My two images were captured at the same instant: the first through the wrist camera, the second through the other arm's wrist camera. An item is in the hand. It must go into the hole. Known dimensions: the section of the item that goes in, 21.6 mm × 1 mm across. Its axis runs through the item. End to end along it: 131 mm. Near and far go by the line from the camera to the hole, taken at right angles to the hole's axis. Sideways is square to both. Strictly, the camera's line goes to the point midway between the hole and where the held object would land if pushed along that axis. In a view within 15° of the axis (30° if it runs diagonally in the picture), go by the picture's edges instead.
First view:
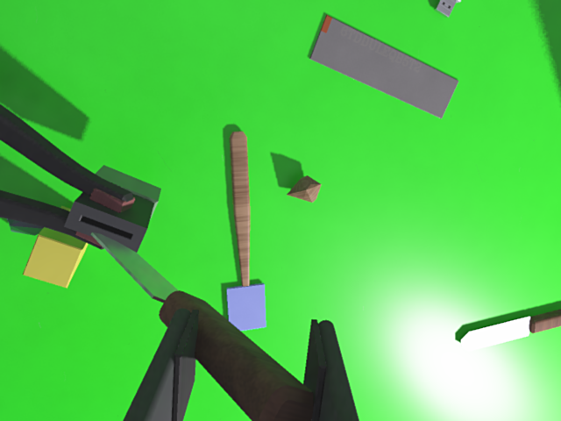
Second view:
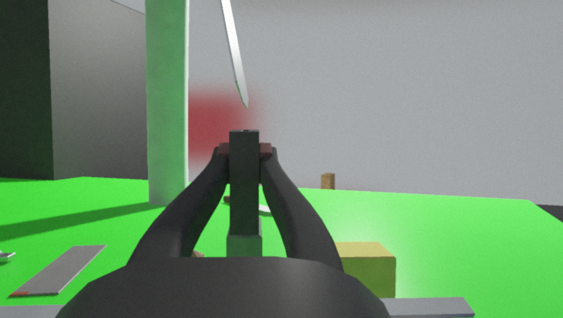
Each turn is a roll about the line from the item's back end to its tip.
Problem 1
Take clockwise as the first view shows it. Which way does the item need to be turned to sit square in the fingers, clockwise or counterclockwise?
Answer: Counterclockwise
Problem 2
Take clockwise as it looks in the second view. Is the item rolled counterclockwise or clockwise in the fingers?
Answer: Counterclockwise
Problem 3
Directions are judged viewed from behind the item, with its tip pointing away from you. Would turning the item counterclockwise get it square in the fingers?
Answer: Yes
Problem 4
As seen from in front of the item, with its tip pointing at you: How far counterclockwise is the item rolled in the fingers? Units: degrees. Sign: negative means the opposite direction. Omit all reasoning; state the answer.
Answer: 31.1
